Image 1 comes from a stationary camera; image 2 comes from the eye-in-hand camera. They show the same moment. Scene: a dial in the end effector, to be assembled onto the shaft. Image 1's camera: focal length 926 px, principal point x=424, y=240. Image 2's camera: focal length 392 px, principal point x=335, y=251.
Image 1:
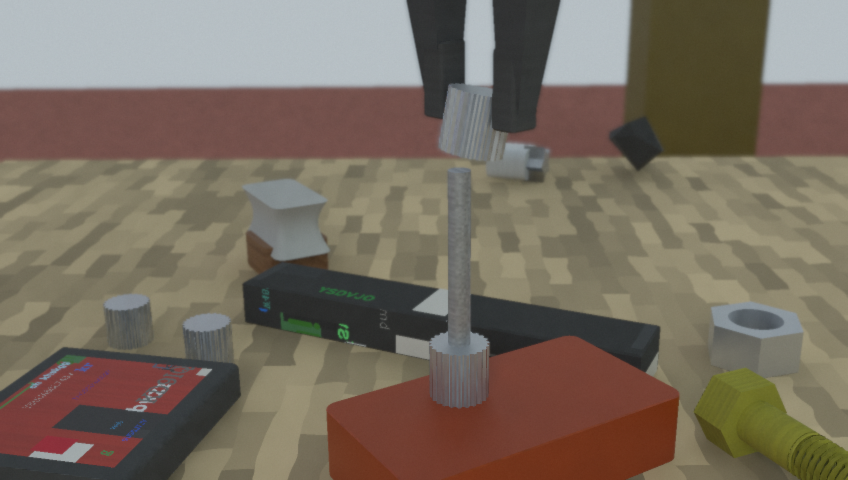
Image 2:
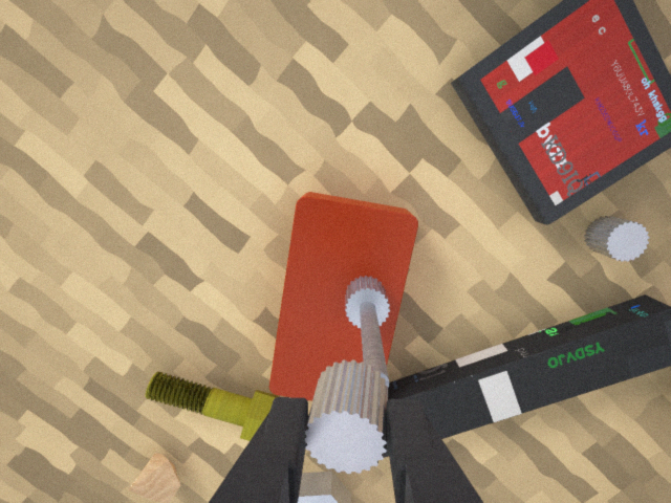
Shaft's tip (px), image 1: x=459, y=170
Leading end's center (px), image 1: x=470, y=152
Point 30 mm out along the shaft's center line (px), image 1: x=459, y=37
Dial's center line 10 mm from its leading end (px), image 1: x=478, y=108
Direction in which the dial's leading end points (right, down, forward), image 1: [-0.17, 0.94, 0.30]
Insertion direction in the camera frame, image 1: [0.01, 0.95, 0.31]
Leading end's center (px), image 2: x=352, y=388
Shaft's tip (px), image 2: x=377, y=383
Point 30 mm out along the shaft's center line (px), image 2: x=391, y=496
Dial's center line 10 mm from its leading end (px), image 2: x=346, y=426
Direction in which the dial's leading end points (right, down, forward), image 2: [0.14, -0.37, 0.92]
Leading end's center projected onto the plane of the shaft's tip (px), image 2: x=352, y=374
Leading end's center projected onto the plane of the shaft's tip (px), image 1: x=470, y=175
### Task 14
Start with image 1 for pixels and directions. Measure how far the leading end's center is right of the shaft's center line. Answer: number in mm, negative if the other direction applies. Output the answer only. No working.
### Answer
2
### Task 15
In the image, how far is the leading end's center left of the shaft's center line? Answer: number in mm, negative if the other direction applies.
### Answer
-2
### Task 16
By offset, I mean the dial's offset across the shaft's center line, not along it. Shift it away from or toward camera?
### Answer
Away
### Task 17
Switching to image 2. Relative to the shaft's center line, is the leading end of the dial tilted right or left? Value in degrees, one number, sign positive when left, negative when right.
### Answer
-7
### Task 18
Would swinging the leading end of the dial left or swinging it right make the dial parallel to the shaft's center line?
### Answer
Left
